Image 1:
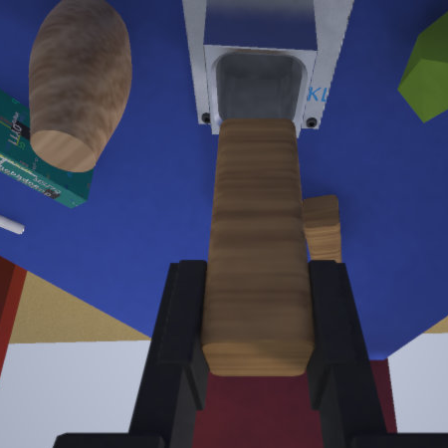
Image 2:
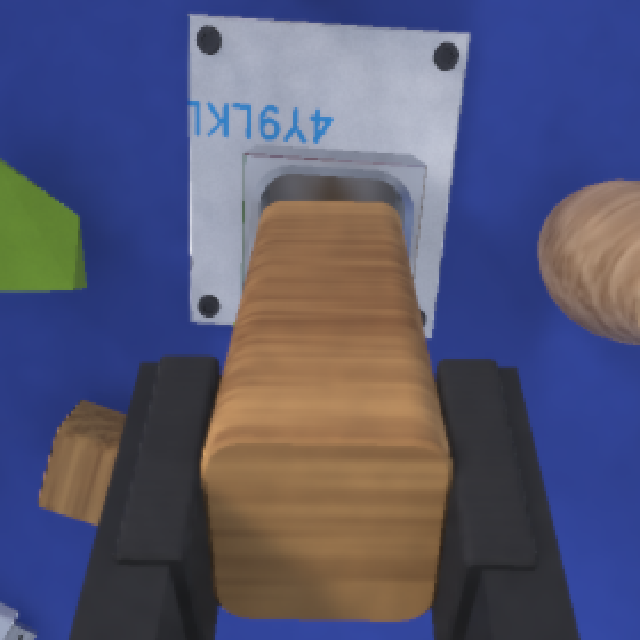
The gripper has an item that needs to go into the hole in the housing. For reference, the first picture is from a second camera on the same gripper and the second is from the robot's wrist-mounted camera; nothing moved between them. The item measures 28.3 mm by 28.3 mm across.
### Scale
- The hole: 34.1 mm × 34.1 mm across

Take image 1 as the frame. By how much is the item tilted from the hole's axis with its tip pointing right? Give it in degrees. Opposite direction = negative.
0
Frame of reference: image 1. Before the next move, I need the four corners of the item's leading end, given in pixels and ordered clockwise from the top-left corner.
(220, 118), (295, 118), (289, 177), (226, 177)
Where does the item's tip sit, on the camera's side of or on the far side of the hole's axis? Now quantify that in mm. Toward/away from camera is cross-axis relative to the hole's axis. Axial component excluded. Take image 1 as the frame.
Far side, 1.3 mm
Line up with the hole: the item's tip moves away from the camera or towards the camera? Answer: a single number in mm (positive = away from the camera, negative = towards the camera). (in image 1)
-1.3
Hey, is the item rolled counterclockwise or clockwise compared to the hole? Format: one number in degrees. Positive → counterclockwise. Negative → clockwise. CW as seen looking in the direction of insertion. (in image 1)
3
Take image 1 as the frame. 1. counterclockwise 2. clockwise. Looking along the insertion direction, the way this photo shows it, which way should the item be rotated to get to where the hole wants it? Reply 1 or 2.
2
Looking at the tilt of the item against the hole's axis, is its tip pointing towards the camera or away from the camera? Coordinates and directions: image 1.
Away
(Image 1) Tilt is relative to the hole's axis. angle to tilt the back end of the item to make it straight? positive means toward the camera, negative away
-10°
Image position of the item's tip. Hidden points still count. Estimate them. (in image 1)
(257, 150)
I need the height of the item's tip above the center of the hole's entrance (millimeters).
26.3 mm
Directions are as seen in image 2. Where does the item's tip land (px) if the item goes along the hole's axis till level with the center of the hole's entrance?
(329, 248)
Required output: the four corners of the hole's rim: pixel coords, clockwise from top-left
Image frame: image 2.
(259, 172), (409, 182), (393, 329), (255, 320)
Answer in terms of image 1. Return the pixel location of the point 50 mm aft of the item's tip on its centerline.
(257, 253)
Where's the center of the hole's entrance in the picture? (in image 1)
(257, 98)
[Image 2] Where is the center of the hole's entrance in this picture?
(329, 253)
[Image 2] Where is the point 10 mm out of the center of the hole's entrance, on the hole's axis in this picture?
(329, 261)
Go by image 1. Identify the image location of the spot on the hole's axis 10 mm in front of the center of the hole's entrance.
(257, 116)
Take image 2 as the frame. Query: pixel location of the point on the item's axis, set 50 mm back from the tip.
(327, 390)
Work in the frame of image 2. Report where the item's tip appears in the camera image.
(329, 270)
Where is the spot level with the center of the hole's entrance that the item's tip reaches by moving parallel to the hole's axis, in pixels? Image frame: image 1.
(257, 101)
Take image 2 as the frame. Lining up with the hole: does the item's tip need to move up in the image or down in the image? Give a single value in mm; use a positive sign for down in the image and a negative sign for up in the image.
1.3
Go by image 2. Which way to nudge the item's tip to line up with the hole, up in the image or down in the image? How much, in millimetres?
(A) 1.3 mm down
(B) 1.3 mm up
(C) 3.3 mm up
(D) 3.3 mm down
A
